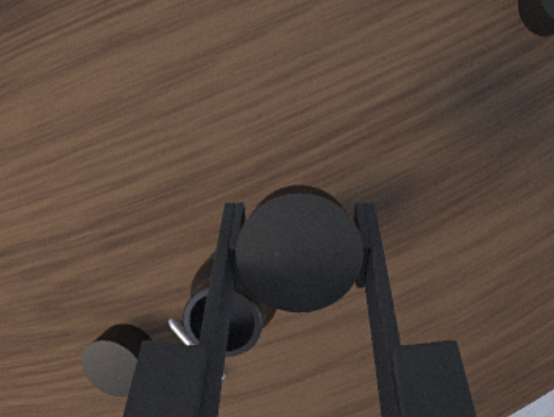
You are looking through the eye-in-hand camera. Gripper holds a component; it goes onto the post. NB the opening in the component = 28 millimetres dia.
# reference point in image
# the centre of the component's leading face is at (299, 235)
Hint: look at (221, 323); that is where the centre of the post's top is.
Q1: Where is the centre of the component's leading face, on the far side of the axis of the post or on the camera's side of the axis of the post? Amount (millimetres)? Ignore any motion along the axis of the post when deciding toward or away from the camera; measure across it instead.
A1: 39.6 mm to the camera's side
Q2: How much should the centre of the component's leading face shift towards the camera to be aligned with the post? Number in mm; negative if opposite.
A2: -39.6
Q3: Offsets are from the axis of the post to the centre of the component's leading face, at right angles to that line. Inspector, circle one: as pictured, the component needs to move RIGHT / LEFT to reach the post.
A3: Left
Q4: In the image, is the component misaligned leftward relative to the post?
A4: No
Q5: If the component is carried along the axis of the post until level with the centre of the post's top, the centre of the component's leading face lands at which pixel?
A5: (299, 231)
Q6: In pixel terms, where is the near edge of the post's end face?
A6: (231, 290)
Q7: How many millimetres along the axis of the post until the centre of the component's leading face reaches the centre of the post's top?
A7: 7.7 mm
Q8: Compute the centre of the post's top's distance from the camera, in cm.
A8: 17.2 cm
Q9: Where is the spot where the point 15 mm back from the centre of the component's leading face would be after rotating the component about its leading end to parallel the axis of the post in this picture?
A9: (299, 244)
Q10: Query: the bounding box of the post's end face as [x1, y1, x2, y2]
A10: [183, 288, 260, 356]
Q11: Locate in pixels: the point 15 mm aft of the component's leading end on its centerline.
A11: (299, 245)
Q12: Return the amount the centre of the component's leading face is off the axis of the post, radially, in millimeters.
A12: 42.5
